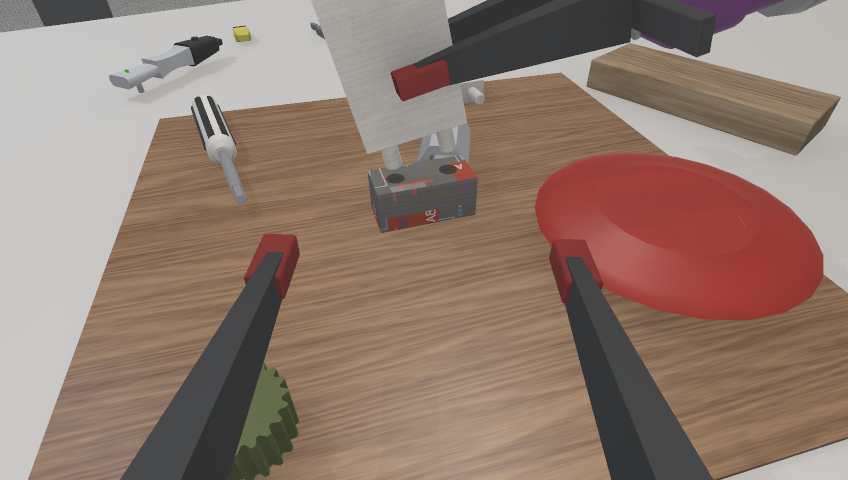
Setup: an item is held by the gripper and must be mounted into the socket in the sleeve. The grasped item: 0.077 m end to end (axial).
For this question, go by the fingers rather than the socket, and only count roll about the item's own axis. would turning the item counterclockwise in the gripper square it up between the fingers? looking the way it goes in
yes
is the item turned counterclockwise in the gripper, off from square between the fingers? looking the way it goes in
no
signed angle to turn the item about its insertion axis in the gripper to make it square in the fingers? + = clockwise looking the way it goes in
-5°
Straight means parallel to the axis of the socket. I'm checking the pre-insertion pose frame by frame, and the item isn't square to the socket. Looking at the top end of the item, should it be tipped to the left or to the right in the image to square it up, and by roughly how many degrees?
To the right, about 12°
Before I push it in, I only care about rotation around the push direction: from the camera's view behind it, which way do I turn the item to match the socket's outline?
Counterclockwise
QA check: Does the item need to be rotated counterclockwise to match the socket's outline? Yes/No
Yes
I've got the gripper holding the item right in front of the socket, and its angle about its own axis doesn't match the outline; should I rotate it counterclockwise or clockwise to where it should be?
Rotate it 5° counterclockwise.
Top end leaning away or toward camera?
toward
